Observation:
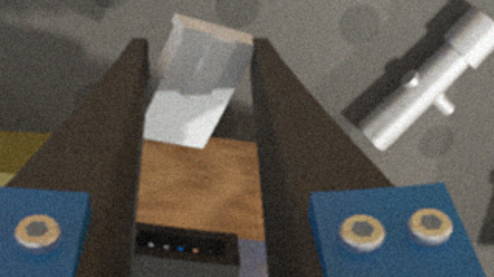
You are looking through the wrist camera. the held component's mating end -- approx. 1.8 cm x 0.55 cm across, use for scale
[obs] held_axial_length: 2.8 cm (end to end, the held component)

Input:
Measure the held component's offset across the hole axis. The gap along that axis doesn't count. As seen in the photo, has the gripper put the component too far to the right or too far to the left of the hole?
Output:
It has put it too far to the left.
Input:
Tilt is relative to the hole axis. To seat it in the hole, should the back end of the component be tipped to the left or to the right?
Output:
left
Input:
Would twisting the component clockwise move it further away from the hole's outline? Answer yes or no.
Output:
No
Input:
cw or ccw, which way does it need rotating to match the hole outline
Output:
cw
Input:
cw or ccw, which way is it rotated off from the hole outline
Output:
ccw
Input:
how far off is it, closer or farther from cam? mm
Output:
farther, 23 mm
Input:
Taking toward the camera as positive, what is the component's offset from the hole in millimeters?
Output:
-23 mm
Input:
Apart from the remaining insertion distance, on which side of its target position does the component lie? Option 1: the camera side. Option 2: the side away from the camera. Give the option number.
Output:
2
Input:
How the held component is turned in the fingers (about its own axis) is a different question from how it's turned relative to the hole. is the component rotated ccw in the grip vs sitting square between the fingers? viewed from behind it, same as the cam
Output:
yes
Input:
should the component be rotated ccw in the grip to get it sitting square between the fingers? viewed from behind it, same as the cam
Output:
no
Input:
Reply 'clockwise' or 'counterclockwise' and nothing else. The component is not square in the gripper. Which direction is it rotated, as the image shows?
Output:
counterclockwise
